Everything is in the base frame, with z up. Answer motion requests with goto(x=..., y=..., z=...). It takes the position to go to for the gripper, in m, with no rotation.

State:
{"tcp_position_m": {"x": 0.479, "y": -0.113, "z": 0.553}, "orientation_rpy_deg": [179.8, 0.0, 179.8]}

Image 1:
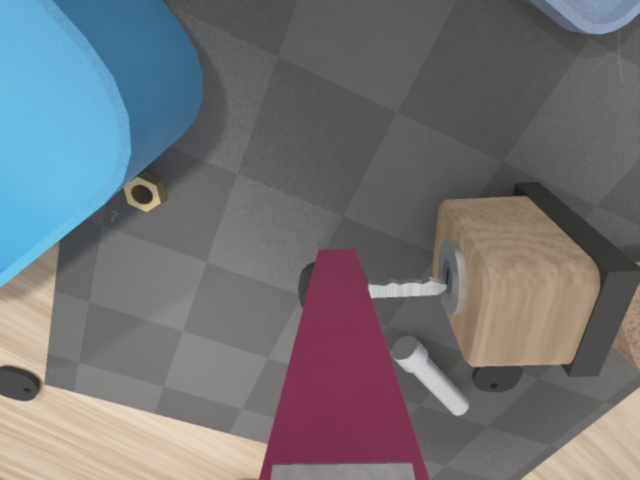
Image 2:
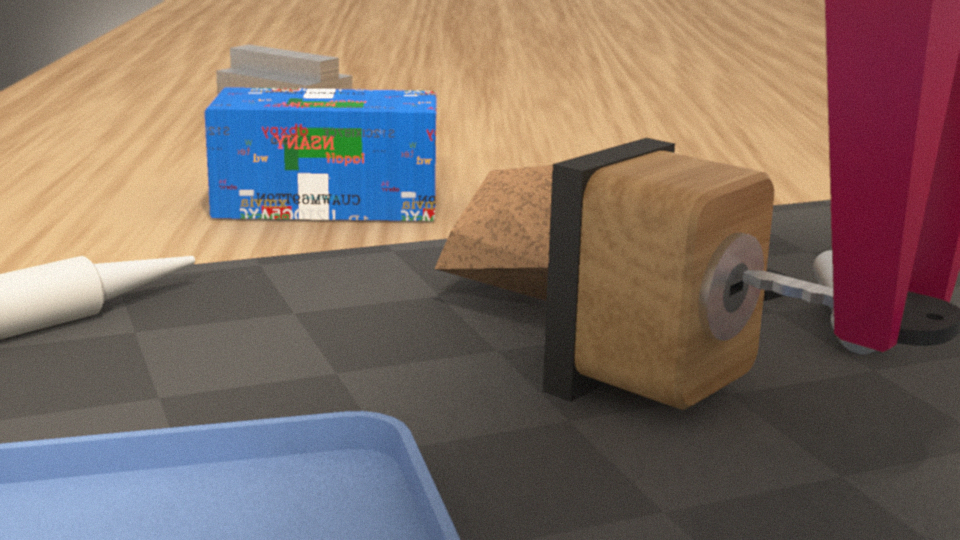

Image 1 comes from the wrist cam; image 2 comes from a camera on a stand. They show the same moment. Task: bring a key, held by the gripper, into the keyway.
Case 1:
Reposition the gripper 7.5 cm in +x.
goto(x=0.554, y=-0.113, z=0.553)

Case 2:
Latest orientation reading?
[179.8, 0.0, 179.8]
